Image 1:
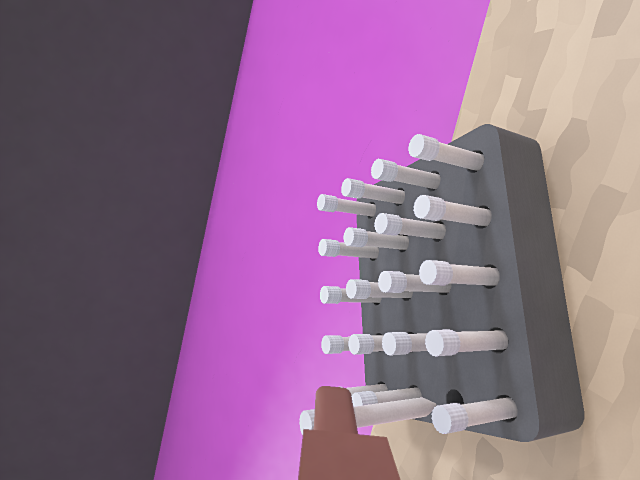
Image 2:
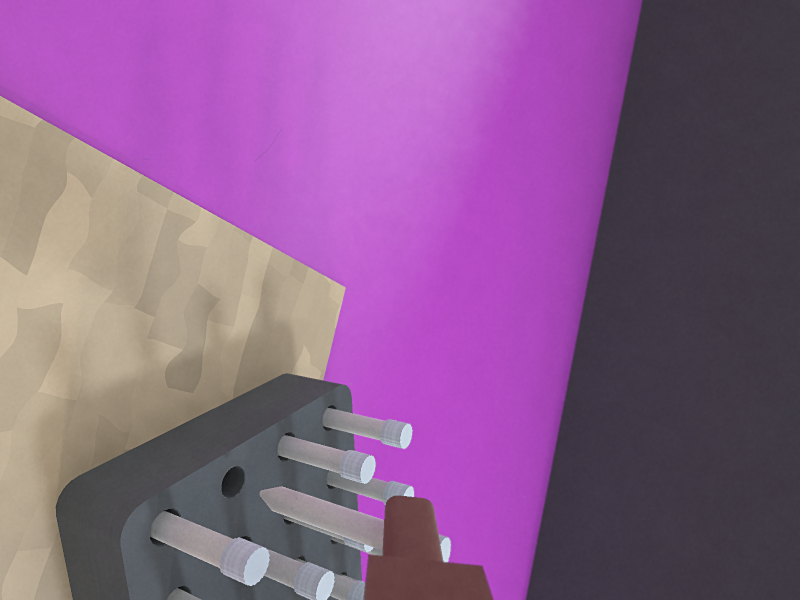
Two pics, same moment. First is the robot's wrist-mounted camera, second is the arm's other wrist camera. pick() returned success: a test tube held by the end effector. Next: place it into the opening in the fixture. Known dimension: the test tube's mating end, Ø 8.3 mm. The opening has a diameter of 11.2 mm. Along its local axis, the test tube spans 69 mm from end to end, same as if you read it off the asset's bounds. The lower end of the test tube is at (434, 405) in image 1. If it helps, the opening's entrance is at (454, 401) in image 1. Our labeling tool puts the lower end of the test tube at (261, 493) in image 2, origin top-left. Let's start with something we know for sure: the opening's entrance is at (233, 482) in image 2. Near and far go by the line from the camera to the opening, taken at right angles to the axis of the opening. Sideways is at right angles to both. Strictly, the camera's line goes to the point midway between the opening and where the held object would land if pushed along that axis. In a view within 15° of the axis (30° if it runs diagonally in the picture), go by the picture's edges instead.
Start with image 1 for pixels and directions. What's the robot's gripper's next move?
It's lined up and straight, so slide it straight in.
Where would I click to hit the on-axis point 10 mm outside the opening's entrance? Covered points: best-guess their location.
(439, 403)
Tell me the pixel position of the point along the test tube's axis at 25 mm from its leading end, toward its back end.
(393, 411)
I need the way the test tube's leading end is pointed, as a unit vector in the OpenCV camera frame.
[0.86, 0.09, 0.50]
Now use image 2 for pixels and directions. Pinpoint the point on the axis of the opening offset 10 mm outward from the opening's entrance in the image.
(254, 489)
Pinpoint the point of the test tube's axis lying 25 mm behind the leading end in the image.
(319, 513)
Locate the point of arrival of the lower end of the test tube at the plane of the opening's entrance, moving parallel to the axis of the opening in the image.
(231, 482)
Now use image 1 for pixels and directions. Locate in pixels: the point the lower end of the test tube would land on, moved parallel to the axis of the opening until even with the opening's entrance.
(456, 402)
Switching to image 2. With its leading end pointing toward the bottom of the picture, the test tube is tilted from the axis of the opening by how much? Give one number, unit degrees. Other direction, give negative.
0
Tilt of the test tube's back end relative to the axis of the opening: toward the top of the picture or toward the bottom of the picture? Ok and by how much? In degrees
0°
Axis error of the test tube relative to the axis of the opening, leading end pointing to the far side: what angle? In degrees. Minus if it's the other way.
0
